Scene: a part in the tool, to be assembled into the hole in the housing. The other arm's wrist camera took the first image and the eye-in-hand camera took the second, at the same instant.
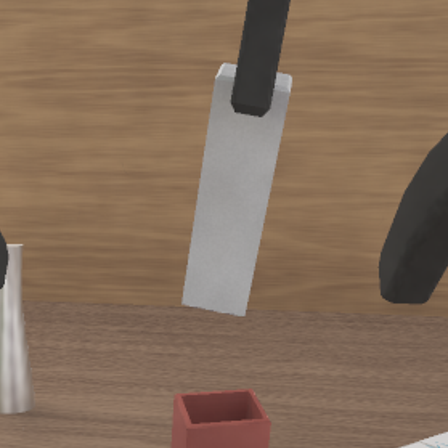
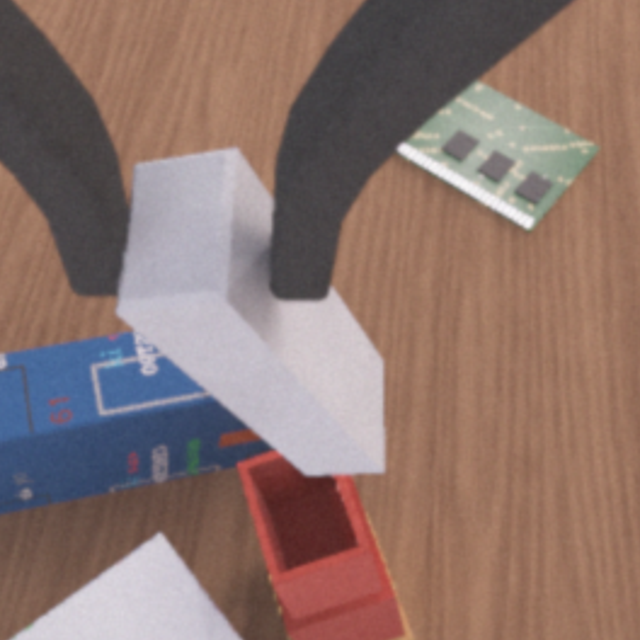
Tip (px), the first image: x=215, y=301
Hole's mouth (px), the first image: x=221, y=406
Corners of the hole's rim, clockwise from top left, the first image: x=180, y=395, x=248, y=391, x=264, y=418, x=191, y=424
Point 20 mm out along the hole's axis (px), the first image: x=226, y=344
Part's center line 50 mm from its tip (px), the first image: x=244, y=139
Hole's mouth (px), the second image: x=301, y=505
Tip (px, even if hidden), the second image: x=346, y=419
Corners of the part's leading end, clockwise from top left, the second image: x=316, y=373, x=379, y=368, x=379, y=468, x=314, y=470
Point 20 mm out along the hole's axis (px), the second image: x=284, y=466
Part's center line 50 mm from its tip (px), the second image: x=233, y=291
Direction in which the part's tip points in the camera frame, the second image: [0.37, 0.43, 0.82]
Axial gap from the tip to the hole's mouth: 0.028 m
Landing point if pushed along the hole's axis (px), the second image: x=362, y=480
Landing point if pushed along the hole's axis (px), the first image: x=209, y=385
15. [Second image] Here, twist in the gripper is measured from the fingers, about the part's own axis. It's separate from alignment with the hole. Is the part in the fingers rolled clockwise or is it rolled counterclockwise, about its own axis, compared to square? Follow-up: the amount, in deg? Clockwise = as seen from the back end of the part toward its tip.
Clockwise, 2 deg
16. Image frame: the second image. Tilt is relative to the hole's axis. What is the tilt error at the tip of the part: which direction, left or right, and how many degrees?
Right, 11°
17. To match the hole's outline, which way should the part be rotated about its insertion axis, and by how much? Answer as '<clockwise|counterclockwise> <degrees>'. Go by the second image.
counterclockwise 21
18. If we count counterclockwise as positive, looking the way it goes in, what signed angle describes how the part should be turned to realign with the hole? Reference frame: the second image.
21°
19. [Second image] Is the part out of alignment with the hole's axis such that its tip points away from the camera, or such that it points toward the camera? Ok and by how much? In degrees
Away, 2 deg
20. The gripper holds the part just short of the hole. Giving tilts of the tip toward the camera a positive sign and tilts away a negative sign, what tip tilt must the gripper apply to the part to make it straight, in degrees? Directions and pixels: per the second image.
+2°
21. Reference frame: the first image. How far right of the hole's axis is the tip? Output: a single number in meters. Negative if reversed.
-0.004
